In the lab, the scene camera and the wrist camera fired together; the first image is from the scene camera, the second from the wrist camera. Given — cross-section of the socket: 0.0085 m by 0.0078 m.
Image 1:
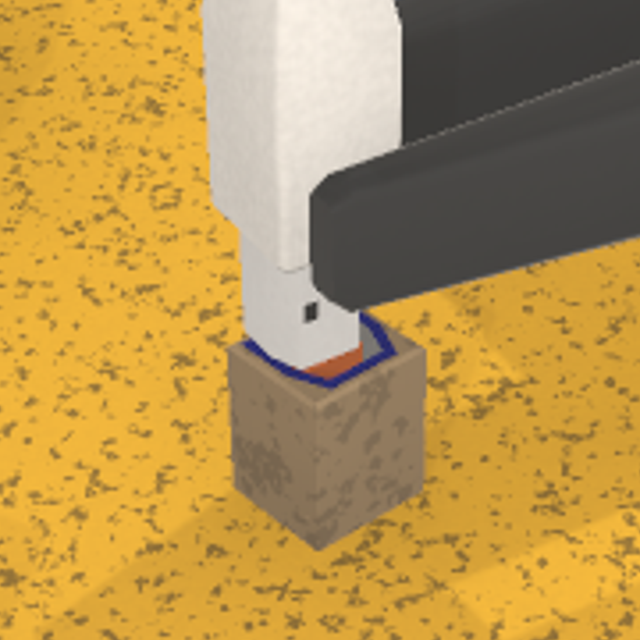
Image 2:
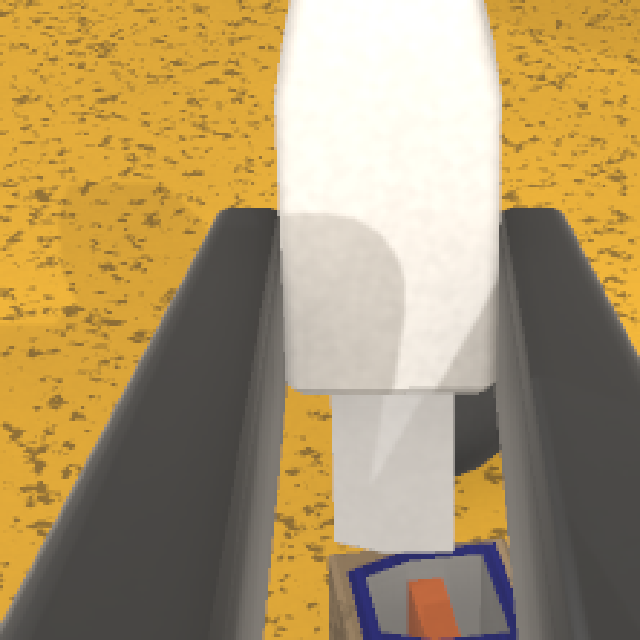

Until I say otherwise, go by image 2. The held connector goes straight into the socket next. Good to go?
No. Turn the held connector 9° counterclockwise, as seen from its top. Shift the held connector 0.26 cm right and 0.33 cm towards the camera. Then slide it straight in.

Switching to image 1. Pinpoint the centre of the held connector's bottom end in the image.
(307, 338)

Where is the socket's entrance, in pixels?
(326, 344)

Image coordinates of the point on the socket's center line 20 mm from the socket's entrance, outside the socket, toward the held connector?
(323, 143)

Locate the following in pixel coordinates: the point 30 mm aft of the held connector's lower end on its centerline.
(300, 18)

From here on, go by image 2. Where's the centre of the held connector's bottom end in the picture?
(394, 519)

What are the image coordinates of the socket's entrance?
(434, 598)

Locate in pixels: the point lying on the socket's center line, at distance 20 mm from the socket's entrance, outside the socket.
(438, 314)

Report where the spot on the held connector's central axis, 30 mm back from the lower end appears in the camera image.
(387, 69)

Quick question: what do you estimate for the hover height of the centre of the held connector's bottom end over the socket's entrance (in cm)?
0.37 cm

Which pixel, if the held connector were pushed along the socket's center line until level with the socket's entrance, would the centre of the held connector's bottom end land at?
(393, 567)

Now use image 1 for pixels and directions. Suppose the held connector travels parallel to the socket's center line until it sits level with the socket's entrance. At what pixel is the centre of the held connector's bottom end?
(307, 373)

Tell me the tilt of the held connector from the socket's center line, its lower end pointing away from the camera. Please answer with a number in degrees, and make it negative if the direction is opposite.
1
